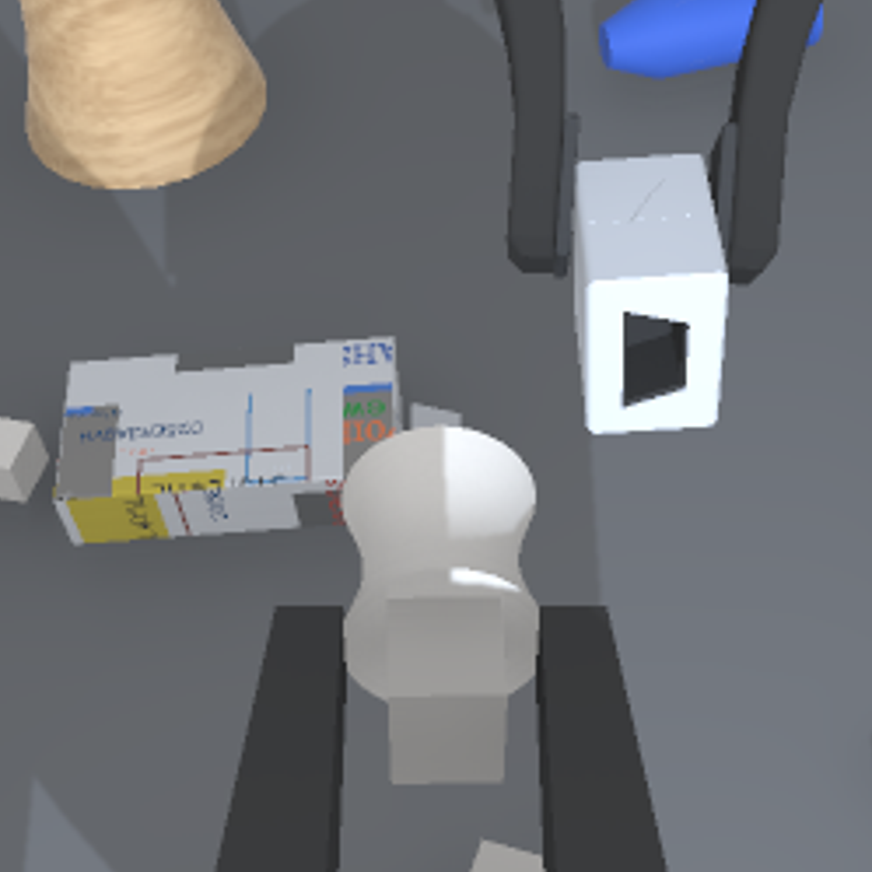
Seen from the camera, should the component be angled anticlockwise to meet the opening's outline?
Yes
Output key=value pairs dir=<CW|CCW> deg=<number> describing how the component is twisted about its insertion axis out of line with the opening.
dir=CW deg=4
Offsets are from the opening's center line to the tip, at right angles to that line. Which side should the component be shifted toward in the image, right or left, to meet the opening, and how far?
Right, 26 mm
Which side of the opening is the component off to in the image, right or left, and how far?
Left, 26 mm
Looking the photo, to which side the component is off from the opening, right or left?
Left
